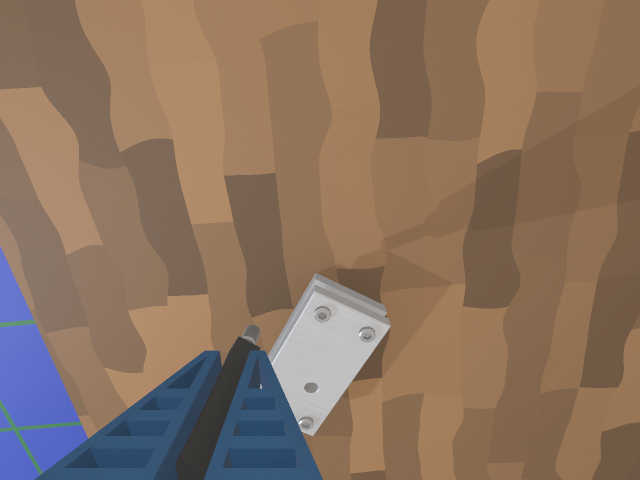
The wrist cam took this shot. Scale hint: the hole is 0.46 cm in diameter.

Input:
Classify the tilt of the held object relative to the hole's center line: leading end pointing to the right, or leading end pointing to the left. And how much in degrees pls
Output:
Right, 5°
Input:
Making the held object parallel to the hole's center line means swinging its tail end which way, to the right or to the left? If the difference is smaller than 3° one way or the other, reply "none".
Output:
Right
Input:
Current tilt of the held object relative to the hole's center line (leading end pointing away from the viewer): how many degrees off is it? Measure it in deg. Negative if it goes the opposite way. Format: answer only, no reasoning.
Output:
-1
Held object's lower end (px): (252, 330)
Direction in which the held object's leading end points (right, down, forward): [0.09, -0.37, 0.93]
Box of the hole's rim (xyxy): [304, 382, 318, 393]
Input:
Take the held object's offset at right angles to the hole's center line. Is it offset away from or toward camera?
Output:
Toward
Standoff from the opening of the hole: 10.3 mm
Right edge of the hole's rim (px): (318, 388)
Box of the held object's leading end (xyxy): [245, 324, 260, 337]
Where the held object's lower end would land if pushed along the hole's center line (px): (259, 310)
